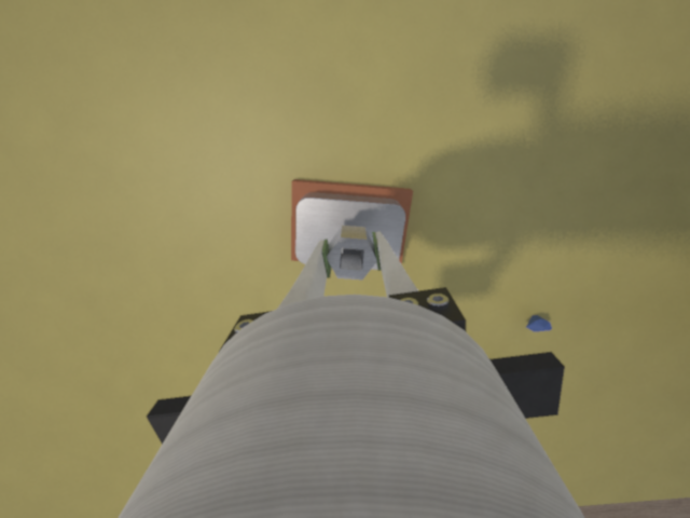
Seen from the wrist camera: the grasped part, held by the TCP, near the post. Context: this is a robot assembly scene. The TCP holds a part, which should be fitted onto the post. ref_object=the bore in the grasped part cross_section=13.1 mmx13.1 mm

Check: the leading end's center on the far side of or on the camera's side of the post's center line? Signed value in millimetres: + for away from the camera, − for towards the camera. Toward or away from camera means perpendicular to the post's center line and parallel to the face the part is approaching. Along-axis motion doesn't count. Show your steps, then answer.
Leading end at (351, 244), post at (351, 258)
Gap along the axis ≈ 0.4 mm
Pushed straight on, it lands at (351, 244)
Its miss has a component of 13.7 px towards the camera
Scale that way ≈ 1.44 px/mm
Offset = 13.7 / 1.44 = 9.5 mm
Answer: -9.5

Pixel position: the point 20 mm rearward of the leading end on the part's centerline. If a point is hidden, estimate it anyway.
(351, 257)

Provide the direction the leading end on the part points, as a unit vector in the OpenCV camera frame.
[0.00, -0.37, 0.93]

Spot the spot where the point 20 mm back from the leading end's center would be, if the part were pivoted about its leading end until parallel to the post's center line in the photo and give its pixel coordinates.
(351, 257)
